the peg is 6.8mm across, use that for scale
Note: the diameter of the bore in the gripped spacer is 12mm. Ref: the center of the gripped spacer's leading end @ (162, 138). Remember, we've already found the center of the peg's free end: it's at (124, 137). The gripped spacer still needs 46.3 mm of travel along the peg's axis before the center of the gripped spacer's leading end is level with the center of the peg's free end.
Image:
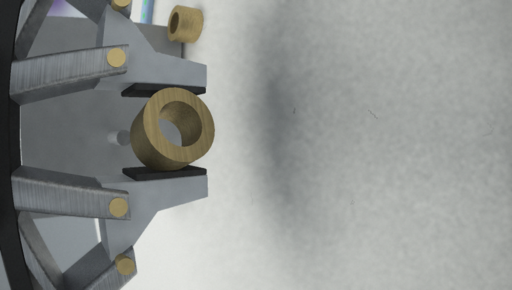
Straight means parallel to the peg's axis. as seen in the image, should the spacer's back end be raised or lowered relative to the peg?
it should be lowered.
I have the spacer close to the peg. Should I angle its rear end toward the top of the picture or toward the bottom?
Bottom
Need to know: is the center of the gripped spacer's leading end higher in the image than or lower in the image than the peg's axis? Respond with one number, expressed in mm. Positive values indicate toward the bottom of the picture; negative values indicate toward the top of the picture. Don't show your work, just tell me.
0
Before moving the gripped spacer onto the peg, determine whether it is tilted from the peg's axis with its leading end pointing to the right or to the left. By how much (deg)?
2° left
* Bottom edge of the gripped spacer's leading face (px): (167, 172)
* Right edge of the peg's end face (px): (131, 137)
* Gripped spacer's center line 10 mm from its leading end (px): (177, 126)
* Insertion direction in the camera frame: [-0.63, -0.03, 0.78]
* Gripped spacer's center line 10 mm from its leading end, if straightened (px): (176, 139)
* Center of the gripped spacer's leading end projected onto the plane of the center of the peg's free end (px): (125, 137)
